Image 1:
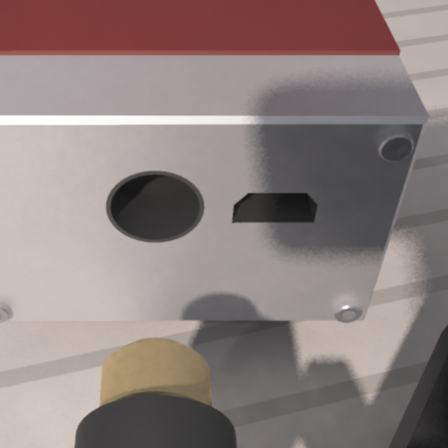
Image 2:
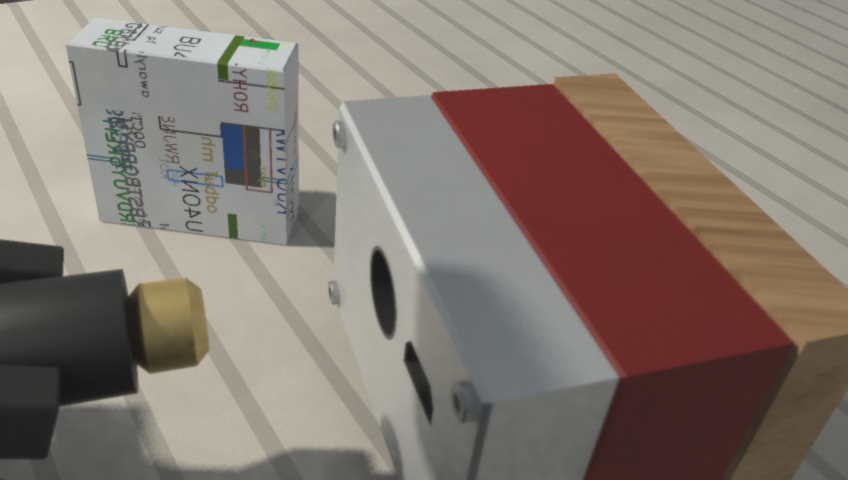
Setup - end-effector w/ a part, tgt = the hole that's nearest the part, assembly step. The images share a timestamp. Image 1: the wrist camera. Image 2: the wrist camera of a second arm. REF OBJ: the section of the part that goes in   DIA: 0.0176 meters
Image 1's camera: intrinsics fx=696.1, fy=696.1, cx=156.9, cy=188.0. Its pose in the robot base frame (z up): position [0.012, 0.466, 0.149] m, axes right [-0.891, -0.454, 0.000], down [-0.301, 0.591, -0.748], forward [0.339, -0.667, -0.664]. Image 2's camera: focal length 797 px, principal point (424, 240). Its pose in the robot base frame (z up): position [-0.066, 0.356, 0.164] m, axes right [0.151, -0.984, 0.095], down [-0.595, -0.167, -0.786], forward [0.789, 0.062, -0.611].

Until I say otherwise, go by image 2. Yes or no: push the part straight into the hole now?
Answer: Yes. It's lined up and straight, so slide it straight in.
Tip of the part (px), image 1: (155, 359)
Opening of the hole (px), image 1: (155, 208)
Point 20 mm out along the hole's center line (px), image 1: (154, 283)
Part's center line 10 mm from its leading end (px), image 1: (155, 414)
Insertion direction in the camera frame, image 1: [0.00, -0.66, 0.75]
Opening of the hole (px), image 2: (382, 292)
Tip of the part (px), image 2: (205, 319)
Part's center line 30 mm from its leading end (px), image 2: (39, 344)
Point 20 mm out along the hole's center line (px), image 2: (288, 306)
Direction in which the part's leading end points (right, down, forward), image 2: [0.94, -0.12, 0.30]
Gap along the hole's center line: 36.5 mm
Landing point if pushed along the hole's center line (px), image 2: (382, 293)
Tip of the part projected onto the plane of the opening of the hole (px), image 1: (155, 208)
